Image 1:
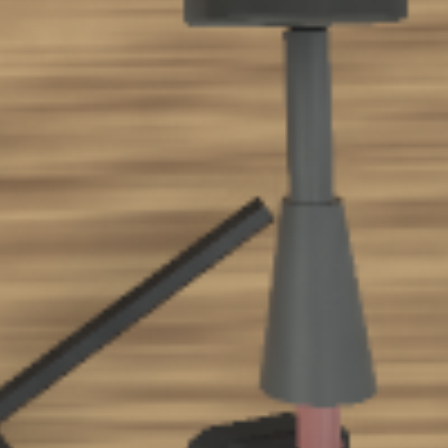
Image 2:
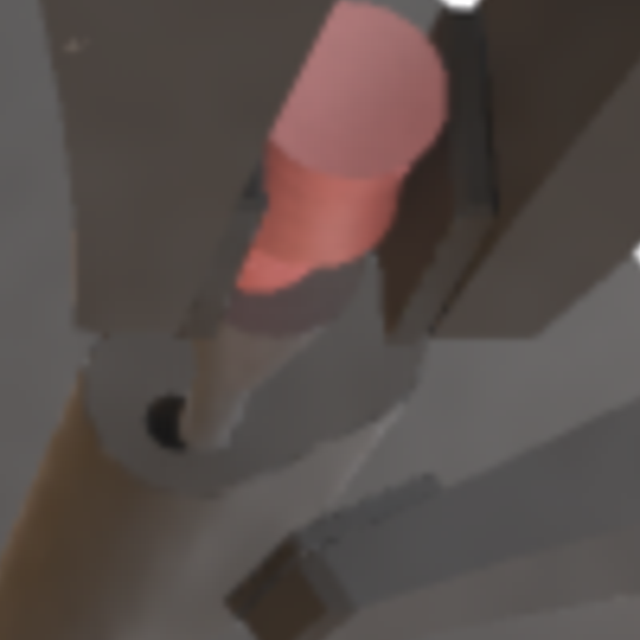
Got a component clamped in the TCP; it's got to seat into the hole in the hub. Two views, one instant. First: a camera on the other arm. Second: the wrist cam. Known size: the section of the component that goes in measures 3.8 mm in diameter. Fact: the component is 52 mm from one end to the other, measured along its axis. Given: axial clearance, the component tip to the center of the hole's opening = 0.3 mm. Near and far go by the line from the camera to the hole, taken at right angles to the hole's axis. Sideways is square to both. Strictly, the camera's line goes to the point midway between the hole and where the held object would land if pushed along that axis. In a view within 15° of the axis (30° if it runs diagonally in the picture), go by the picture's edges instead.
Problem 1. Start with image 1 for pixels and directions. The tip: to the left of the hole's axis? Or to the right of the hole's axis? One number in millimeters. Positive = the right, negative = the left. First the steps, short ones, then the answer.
Tip at [306, 29], hole at [286, 25]
Gap along the axis ≈ 0.3 mm
Pushed straight in, it lands at [306, 25]
Its miss has a component of 19.8 px to the right
Scale that way ≈ 12.2 px/mm
Offset = 19.8 / 12.2 = 1.6 mm
=> 1.6
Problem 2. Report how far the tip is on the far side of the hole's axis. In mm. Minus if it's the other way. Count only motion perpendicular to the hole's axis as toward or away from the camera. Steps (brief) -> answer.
Image 1: tip at [306, 29], hole at [286, 25]
Image 2: tip at [204, 427], hole at [175, 422]
Let g be the gap along the axis, d the offset away from image 1's camera, and s the offset to the right in image 1
s ≈ 1.6 mm
In image 1 it looks 0.3 mm out along the axis: 1.0 g + 0.02 d = 0.3
In image 2 it looks 0.7 mm out along the axis: 0.47 g - 0.83 d - 0.32 s = 0.7
Solving: g = 0.3 mm, d = -1.3 mm
=> -1.3
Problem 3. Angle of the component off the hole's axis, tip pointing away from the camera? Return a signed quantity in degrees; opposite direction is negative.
-8
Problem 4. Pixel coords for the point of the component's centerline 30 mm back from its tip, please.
[317, 382]
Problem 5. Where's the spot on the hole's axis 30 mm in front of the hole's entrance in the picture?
[295, 387]
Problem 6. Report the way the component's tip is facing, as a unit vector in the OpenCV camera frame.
[-0.04, -1.00, -0.06]
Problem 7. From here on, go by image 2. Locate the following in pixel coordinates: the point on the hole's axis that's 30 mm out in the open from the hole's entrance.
[286, 213]
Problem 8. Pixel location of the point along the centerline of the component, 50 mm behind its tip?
[341, 106]
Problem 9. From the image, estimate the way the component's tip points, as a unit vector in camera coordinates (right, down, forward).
[0.01, 0.28, 0.96]
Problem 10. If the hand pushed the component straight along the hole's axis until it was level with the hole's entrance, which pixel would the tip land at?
[203, 429]
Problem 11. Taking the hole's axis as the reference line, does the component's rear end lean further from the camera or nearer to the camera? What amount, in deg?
nearer, 7°
